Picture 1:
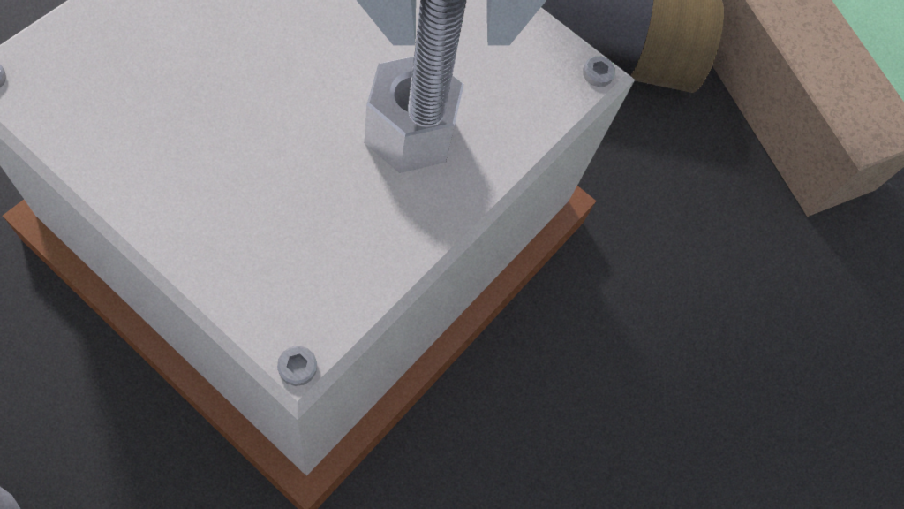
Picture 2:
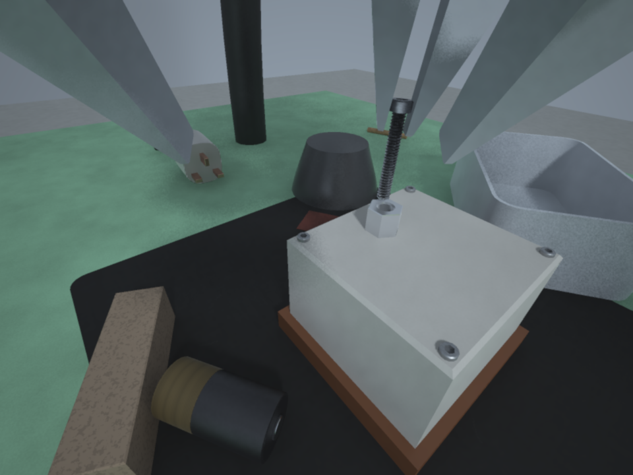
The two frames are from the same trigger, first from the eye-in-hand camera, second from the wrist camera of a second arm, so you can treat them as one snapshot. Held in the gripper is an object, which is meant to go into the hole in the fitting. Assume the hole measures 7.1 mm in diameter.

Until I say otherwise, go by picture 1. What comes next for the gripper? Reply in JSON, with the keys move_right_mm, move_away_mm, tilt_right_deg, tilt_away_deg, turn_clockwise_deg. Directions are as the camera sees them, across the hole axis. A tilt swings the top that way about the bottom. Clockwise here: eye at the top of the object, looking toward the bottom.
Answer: {"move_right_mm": -2.1, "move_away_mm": 4.5, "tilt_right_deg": 1, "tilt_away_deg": 5, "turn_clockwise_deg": 0}
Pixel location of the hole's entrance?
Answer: [416, 92]
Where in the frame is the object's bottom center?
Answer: [426, 111]
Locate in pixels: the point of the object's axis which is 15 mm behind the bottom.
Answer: [434, 62]
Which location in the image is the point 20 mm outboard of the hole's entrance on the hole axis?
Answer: [428, 12]
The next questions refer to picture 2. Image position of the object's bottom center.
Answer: [382, 197]
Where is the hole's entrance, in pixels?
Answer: [385, 206]
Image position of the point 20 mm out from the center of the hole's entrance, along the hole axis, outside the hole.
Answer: [393, 165]
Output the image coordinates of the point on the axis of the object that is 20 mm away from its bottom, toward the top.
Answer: [391, 155]
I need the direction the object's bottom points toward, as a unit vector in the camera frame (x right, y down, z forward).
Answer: [-0.06, 0.85, 0.53]
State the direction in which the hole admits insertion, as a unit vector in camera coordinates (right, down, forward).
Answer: [-0.02, 0.80, 0.59]
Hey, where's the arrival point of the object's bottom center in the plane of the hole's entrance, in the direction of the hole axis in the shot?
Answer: [382, 201]
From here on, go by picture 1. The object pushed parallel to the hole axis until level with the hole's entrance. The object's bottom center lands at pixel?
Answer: [425, 118]
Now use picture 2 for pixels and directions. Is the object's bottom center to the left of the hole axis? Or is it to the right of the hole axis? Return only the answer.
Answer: Left
